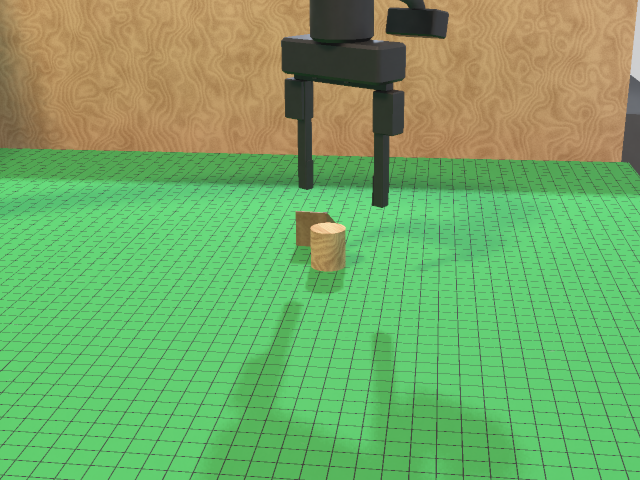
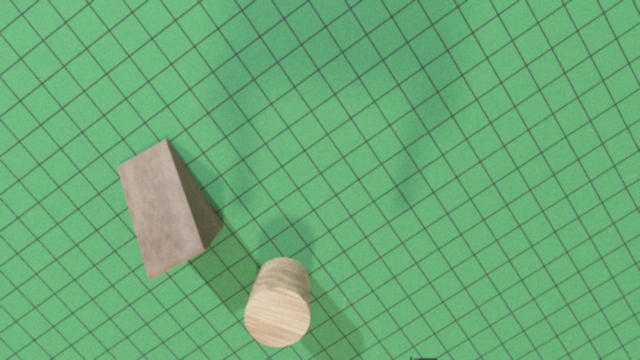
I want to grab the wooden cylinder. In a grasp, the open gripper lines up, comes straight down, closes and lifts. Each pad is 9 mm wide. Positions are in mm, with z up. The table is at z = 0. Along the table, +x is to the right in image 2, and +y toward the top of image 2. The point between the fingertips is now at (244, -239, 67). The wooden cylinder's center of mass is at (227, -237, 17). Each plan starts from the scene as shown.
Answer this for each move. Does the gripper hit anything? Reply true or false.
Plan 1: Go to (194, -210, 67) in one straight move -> false
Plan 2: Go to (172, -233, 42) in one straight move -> false
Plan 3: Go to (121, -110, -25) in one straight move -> true
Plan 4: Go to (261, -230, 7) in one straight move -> true
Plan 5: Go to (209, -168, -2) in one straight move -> true
